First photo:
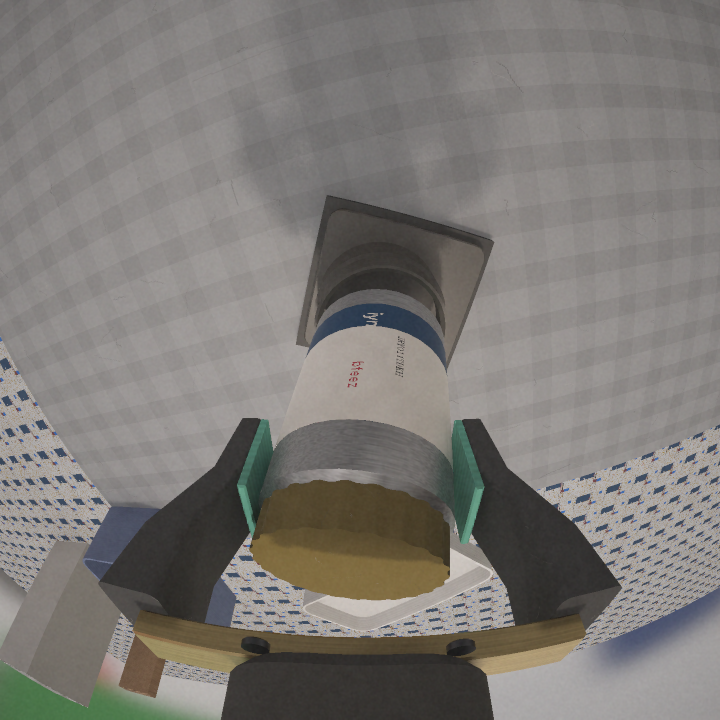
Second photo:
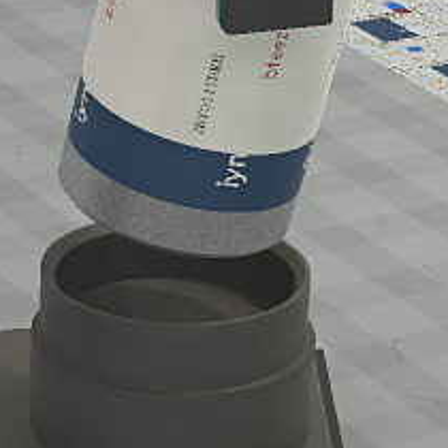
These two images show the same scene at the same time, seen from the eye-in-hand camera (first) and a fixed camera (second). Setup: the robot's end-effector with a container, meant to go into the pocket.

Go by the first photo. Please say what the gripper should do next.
Tilt the container's rear end 7 degrees to the right and 10 degrees toward the viewer, pivoting on its leading end. Shift the container 0.13 cm to the right and 0.20 cm away from the viewer. Then guide it straight in.
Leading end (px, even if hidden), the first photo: [379, 343]
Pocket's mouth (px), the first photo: [381, 330]
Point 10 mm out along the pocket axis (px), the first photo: [382, 340]
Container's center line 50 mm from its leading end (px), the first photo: [367, 436]
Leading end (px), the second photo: [172, 203]
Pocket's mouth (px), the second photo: [175, 267]
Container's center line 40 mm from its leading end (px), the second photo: [214, 42]
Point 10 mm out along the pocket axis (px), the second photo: [177, 227]
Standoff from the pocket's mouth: 1.68 cm
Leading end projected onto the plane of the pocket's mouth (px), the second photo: [169, 271]
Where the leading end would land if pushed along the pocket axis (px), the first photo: [378, 326]
